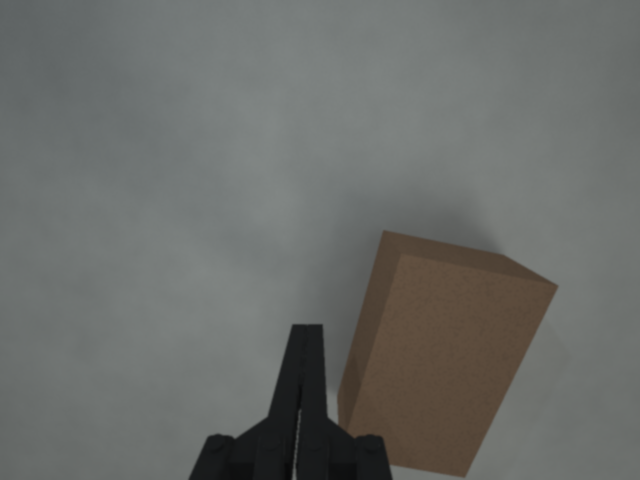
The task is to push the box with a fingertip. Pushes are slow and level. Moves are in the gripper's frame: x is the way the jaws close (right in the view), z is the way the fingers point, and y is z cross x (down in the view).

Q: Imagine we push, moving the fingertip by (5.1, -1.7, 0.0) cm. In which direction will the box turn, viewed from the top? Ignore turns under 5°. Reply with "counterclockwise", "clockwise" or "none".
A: clockwise
